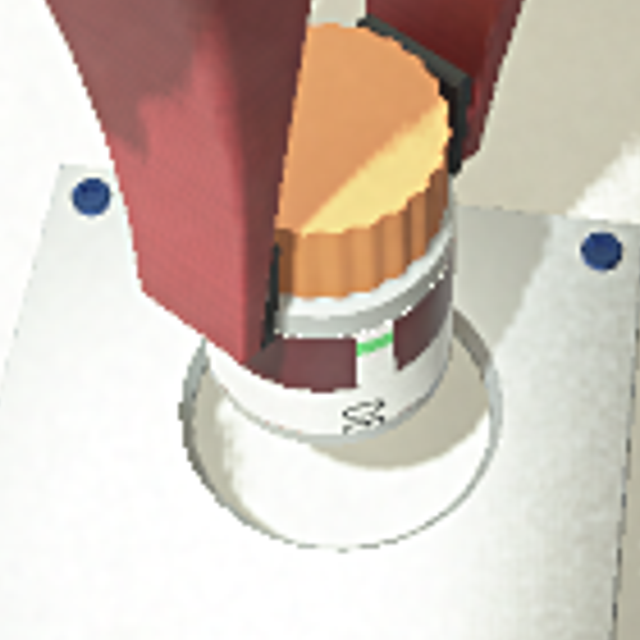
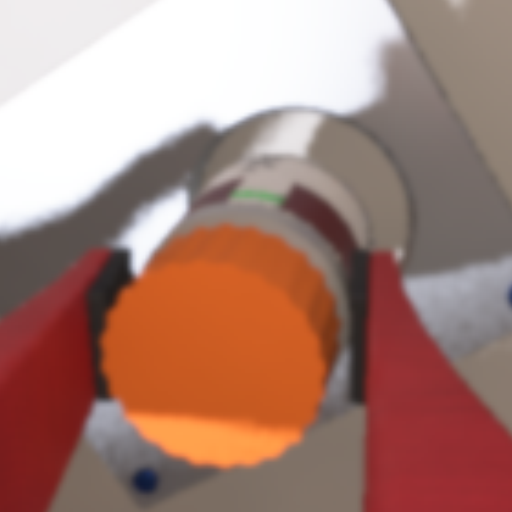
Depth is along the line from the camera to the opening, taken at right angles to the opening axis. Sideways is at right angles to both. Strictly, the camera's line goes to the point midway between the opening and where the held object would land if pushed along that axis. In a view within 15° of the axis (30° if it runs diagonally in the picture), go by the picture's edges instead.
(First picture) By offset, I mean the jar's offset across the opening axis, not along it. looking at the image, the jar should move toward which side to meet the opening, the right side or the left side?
the right side
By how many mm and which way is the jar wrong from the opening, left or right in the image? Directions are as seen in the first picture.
0.9 mm left
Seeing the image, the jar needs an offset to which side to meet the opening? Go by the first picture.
The right
